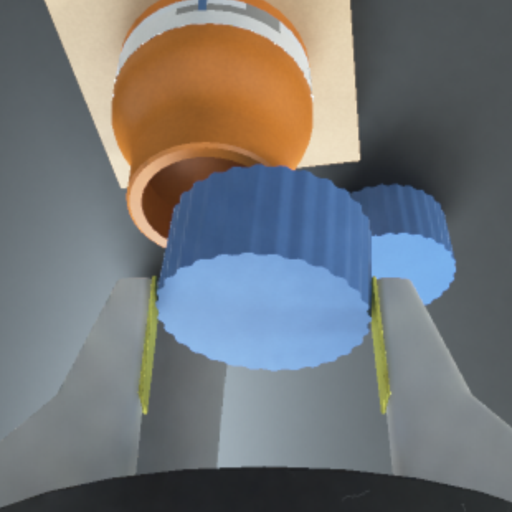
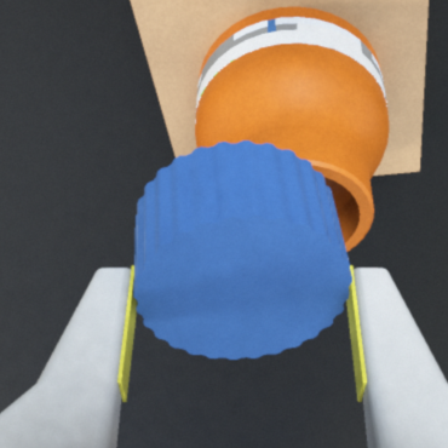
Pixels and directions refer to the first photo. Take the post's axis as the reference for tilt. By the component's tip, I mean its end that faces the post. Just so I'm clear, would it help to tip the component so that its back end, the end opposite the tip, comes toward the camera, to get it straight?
Yes
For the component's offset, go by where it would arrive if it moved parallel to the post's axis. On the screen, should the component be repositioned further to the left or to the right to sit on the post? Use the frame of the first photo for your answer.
It should be repositioned further to the left.
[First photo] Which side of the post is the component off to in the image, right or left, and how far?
Right, 11.4 mm
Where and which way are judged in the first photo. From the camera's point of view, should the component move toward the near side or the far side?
Toward the near side.
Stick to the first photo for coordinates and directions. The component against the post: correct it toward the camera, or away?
toward the camera
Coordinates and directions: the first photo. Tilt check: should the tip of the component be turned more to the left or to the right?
left
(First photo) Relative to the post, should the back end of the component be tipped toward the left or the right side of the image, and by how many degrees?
Toward the right side, 5.5 degrees
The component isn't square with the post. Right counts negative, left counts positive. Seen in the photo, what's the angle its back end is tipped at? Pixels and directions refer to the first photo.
5.5°
